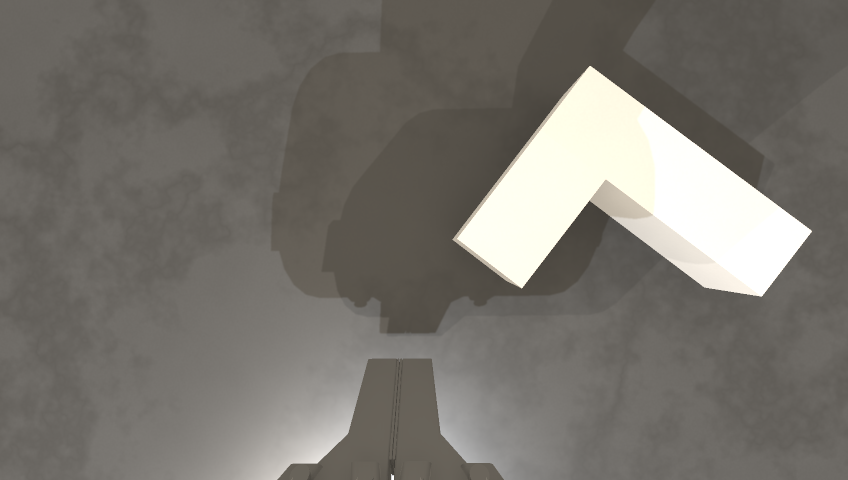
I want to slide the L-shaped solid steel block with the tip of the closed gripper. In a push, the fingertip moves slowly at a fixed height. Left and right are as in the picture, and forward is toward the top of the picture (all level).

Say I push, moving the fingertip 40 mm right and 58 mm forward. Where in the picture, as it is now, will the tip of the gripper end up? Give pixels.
(521, 190)

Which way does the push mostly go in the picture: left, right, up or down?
up

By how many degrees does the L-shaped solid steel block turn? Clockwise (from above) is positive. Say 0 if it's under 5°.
18

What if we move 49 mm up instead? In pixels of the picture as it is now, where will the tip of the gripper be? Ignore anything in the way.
(377, 467)
